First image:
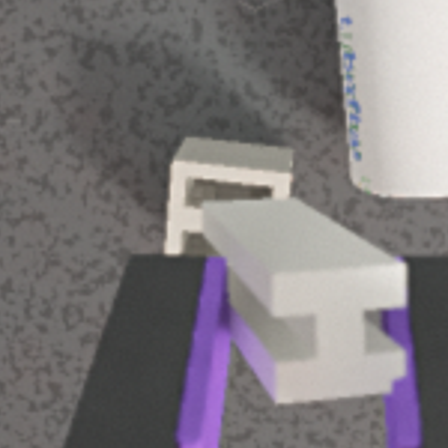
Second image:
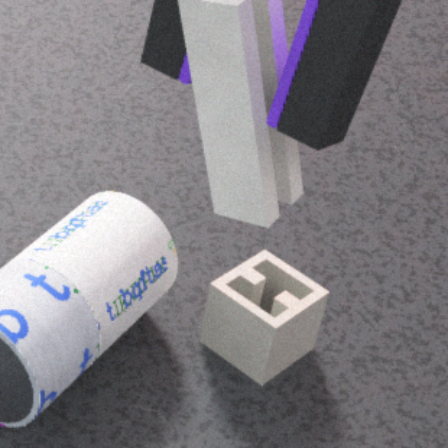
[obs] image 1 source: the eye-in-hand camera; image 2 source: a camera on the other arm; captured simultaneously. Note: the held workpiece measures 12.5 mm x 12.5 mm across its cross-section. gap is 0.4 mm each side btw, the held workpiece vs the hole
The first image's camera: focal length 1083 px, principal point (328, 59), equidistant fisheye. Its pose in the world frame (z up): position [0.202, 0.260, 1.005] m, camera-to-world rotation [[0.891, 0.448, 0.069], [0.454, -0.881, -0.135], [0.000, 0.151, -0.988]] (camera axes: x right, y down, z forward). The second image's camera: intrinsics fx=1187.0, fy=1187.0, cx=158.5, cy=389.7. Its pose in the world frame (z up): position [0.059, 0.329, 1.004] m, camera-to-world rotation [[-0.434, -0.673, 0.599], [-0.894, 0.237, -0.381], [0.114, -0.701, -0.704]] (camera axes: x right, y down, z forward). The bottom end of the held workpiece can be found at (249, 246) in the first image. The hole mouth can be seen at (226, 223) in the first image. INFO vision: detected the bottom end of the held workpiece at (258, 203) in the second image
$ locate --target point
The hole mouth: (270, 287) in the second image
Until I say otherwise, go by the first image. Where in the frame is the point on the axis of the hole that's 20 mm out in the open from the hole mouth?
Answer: (212, 267)
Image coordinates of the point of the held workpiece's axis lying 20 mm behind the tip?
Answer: (282, 279)
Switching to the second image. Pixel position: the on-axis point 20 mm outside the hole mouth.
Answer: (288, 209)
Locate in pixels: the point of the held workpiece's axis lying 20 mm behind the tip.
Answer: (246, 112)
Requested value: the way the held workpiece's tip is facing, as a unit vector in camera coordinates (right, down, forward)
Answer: [0.17, 0.73, 0.66]
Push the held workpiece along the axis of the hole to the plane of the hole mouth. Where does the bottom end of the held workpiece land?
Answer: (241, 283)
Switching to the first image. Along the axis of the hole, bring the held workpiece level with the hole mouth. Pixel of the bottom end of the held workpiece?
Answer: (258, 203)
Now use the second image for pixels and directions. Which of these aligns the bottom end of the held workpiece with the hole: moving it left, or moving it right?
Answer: right
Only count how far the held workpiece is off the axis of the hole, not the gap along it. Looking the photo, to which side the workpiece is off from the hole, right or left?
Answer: Left
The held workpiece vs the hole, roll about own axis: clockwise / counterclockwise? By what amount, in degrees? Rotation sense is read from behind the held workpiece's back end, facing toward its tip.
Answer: 6° counterclockwise
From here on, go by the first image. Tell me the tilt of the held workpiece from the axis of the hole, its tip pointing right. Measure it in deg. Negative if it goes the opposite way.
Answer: -13
